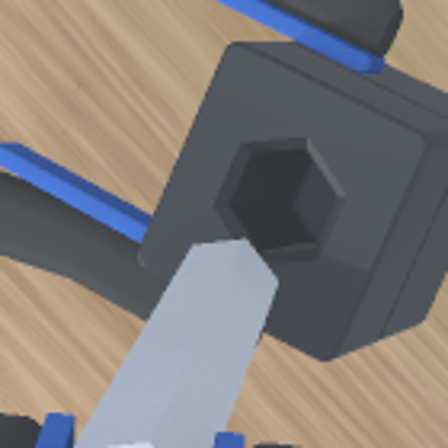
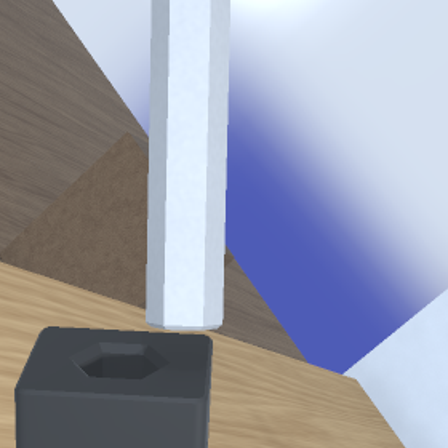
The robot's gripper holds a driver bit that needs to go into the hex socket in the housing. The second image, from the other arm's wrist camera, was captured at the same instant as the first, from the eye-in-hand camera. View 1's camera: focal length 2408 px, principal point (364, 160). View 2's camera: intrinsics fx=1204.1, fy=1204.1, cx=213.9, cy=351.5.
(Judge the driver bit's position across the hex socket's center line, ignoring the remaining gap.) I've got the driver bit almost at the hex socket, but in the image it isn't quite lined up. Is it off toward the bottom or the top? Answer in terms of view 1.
bottom
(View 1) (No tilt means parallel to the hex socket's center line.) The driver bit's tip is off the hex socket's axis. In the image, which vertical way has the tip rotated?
Up
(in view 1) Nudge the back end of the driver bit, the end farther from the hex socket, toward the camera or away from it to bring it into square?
Away from it
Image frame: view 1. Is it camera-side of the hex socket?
No.
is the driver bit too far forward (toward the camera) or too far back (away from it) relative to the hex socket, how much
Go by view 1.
too far back, 4.4 mm
